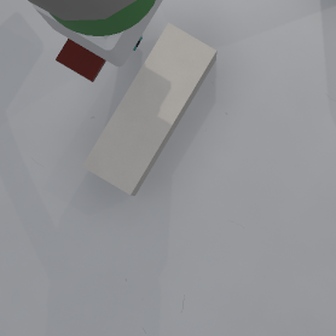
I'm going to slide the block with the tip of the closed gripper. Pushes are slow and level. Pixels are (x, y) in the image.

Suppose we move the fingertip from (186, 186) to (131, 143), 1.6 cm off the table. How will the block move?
It slides, and turns clockwise by about 20° (seen from above).
